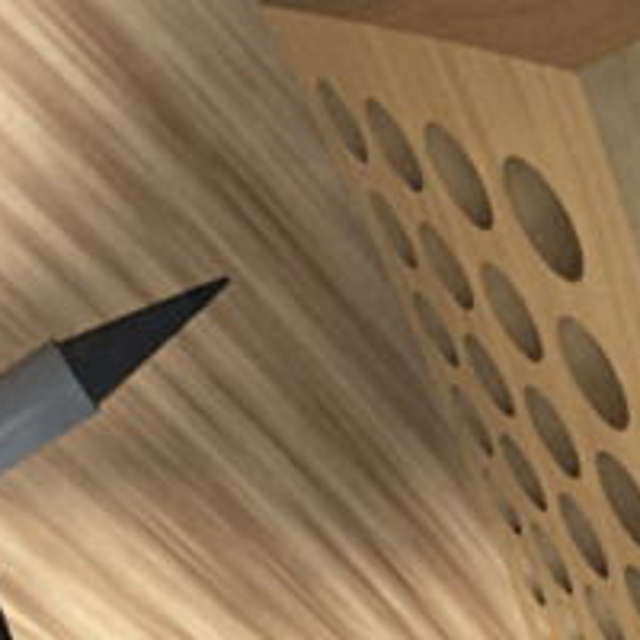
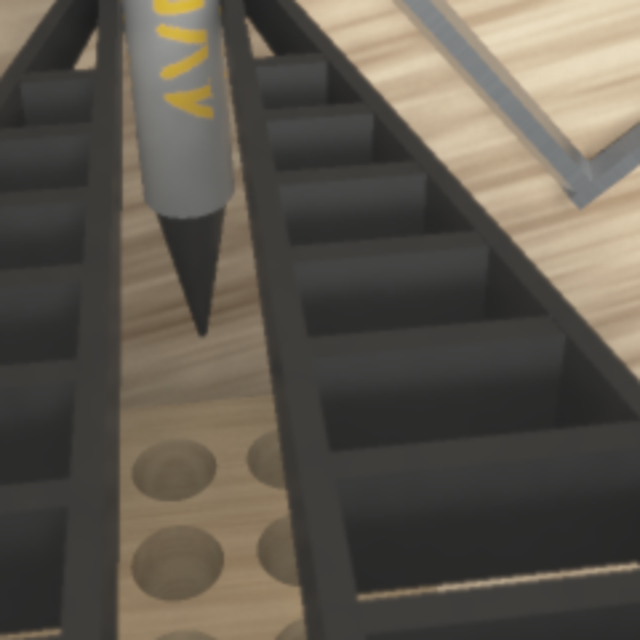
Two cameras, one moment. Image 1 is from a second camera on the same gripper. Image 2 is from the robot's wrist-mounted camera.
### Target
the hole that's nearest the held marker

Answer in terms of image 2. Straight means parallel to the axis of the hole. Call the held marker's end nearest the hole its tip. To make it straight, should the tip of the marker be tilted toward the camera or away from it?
The tip should be tilted 2° toward the camera.
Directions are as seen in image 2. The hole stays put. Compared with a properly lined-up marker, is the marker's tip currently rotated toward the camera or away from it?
The tip is rotated 2° away from the camera.
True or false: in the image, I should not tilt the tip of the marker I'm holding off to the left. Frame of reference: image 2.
False
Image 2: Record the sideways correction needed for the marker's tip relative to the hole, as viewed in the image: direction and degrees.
Left, 2°
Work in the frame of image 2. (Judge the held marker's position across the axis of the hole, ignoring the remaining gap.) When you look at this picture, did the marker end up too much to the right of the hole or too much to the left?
right
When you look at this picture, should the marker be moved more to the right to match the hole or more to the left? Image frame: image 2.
left
